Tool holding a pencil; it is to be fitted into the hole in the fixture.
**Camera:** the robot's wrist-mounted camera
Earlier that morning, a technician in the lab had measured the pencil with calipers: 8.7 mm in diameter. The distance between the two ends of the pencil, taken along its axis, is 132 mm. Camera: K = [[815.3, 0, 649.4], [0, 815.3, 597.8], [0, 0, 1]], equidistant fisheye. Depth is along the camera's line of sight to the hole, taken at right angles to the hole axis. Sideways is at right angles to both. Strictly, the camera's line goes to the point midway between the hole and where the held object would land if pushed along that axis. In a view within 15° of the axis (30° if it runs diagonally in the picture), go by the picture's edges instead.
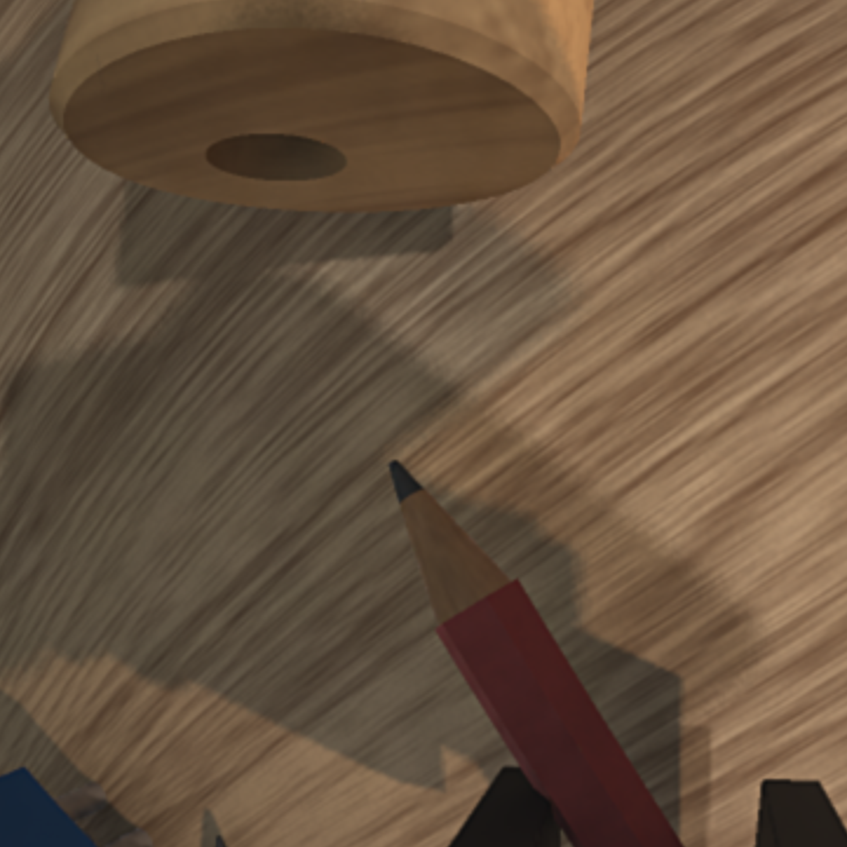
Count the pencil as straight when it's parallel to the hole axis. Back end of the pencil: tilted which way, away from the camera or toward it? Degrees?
Toward the camera, 19°

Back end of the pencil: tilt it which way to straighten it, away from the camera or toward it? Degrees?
Away from the camera, 19°

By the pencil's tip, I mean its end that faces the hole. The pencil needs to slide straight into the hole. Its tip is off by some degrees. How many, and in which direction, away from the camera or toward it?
19 degrees, away from the camera.

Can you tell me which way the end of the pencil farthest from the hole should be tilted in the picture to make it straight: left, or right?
Left

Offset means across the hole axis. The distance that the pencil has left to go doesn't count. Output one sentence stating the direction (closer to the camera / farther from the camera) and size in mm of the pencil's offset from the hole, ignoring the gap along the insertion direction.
The pencil is 5 mm farther from the camera.

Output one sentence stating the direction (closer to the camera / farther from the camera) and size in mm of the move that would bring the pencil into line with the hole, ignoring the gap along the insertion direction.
Move it 5 mm closer to the camera.

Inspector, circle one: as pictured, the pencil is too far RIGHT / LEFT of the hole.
Right

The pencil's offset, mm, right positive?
12 mm
